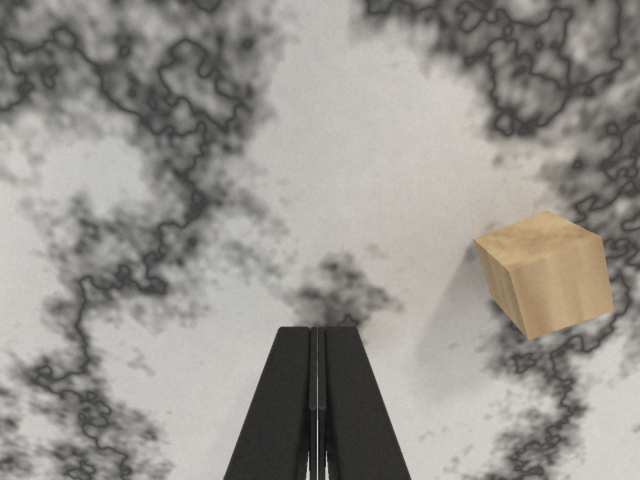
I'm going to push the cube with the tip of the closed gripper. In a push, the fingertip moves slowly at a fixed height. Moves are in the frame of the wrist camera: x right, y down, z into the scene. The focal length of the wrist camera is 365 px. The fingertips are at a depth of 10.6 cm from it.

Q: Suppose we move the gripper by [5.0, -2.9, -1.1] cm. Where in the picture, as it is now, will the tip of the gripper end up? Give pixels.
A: [510, 262]

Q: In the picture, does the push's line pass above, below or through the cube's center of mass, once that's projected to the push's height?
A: Above it

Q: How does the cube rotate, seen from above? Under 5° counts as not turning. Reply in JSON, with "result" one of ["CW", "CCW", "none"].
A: {"result": "CW"}
